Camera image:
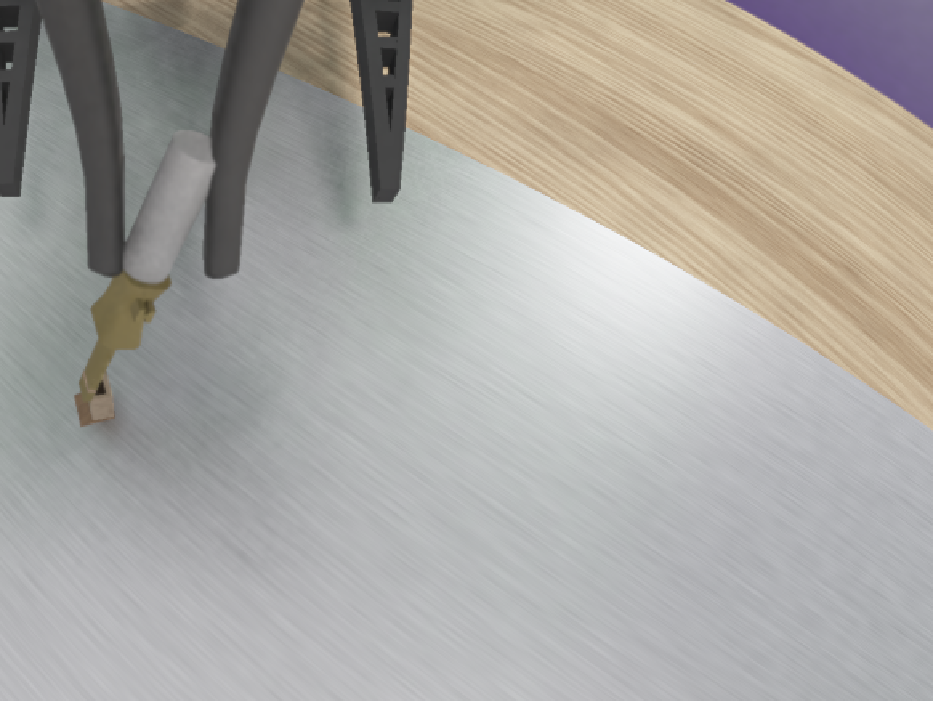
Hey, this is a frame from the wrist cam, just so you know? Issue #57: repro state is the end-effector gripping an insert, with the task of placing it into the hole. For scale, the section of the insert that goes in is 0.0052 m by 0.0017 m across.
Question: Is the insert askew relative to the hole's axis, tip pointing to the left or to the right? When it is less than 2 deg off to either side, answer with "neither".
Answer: left
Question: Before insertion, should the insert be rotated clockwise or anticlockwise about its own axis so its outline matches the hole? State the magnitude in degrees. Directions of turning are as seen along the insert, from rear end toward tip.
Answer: clockwise, 2 deg
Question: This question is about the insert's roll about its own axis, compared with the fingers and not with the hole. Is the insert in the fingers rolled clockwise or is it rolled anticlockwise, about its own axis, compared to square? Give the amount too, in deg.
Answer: anticlockwise, 17 deg
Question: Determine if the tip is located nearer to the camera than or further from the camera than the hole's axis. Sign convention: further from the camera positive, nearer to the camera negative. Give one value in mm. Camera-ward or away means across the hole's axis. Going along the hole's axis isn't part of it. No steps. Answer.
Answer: -2.9
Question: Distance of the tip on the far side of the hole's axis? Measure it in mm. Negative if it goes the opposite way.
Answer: -2.9
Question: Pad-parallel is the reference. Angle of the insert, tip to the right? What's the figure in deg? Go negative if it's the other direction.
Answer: -20
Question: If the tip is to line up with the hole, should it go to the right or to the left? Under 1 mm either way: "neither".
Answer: right
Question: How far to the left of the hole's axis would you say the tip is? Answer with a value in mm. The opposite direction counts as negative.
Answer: +3.1
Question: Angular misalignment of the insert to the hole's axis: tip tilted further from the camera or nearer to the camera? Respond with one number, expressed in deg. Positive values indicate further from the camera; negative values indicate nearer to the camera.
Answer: -2
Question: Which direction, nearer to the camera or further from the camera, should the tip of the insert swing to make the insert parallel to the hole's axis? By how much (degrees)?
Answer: further, 2 deg
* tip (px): [84, 392]
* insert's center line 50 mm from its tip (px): [170, 208]
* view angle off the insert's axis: 42 deg
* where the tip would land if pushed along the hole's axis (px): [84, 396]
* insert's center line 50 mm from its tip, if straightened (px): [65, 209]
